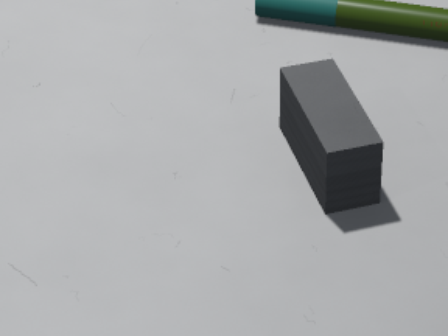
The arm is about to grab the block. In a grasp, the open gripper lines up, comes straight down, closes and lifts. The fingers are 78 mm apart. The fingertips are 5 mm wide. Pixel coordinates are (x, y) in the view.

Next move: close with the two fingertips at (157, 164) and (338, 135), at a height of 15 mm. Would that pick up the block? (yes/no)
no
